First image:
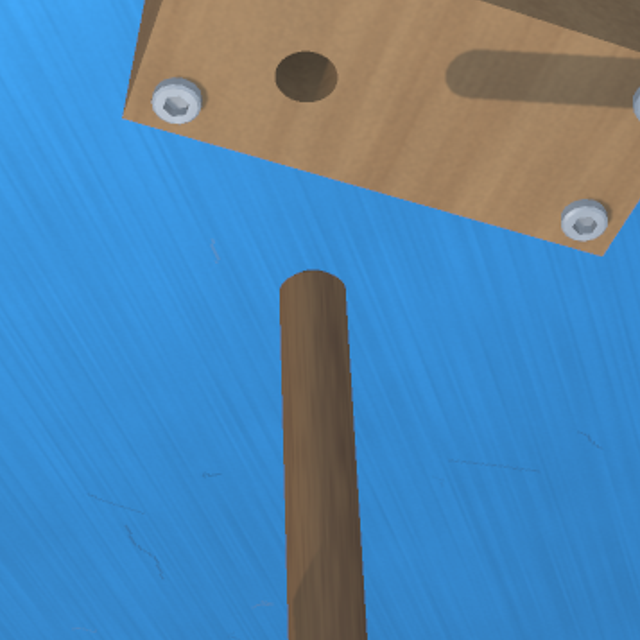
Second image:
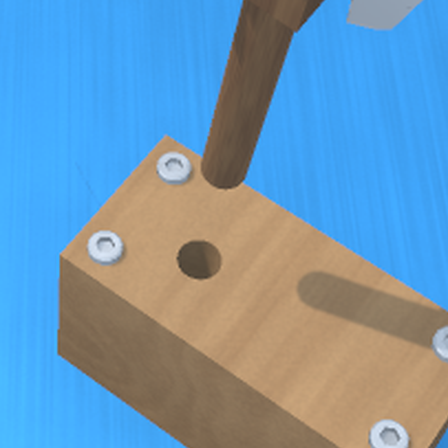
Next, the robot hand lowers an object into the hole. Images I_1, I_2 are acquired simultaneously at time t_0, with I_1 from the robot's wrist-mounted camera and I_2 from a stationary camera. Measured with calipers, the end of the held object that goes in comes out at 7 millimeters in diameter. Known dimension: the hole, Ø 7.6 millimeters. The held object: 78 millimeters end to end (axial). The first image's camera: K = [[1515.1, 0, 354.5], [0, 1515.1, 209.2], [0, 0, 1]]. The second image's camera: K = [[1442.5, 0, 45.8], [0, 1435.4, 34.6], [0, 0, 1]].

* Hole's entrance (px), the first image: [306, 77]
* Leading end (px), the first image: [312, 285]
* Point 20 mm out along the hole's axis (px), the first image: [301, 183]
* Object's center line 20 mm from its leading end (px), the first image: [319, 448]
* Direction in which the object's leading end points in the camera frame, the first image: [-0.05, -0.76, 0.65]
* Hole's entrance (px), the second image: [199, 259]
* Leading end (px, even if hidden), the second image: [223, 170]
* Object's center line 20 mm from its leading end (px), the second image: [240, 112]
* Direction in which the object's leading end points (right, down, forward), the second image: [-0.01, 0.48, 0.88]
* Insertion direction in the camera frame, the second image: [0.00, 0.61, 0.79]
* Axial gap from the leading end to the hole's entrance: 0.0332 m
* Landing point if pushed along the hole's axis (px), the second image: [203, 276]
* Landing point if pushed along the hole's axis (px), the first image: [318, 96]
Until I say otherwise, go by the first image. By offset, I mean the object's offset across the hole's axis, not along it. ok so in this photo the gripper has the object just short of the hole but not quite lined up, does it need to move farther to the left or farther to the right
farther to the left
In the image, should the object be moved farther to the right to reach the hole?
No
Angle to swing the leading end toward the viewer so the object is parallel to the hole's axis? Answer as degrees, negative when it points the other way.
-8
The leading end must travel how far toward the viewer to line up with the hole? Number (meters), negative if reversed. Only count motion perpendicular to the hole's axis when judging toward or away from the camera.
+0.0028
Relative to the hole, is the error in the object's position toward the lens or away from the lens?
Away from the lens
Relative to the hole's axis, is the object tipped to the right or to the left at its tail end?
Right
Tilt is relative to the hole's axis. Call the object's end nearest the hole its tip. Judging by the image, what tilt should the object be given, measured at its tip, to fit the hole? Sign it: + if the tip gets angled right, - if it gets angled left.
3°
